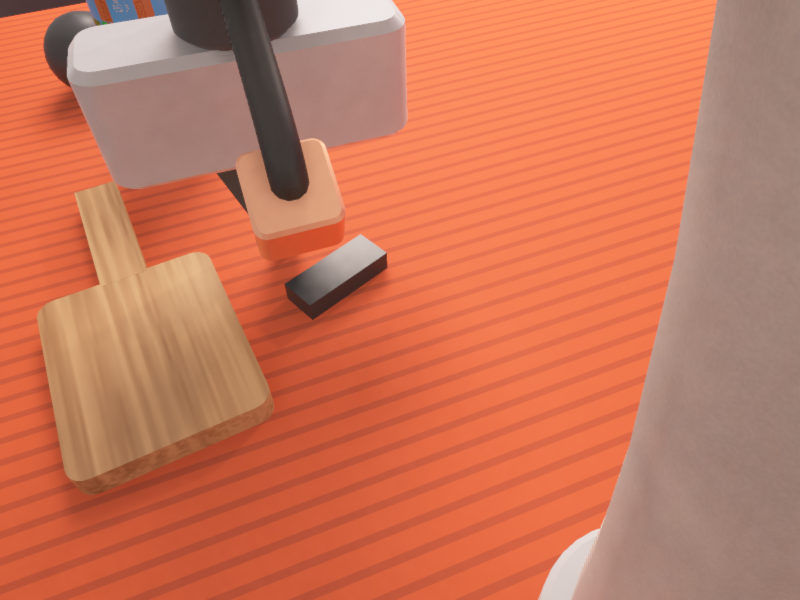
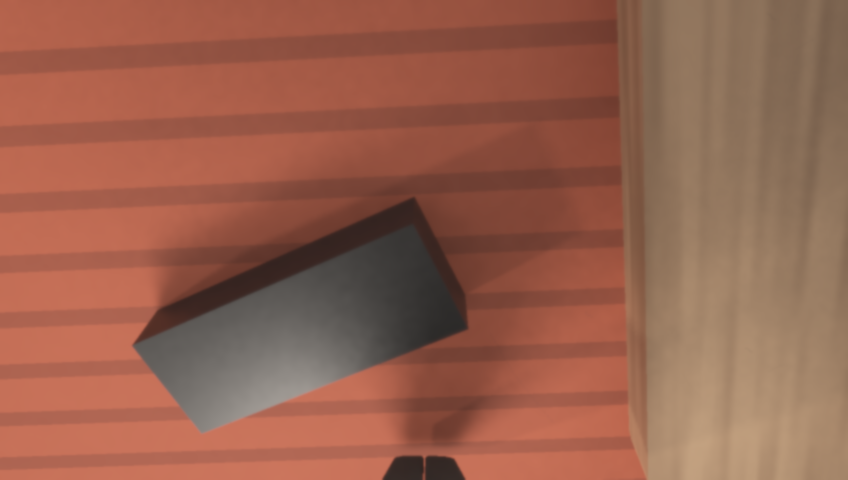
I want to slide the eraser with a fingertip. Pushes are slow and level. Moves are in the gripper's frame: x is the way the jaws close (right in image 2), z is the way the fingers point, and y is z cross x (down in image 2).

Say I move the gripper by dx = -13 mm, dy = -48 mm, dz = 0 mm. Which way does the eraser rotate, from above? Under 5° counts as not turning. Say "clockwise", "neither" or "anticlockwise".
anticlockwise
